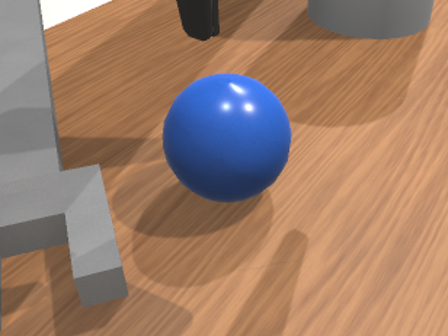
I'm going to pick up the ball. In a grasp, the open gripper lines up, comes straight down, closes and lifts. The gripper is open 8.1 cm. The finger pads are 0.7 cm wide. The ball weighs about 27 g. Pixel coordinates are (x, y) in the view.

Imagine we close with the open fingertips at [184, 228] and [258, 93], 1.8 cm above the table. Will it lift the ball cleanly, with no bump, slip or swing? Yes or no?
Yes
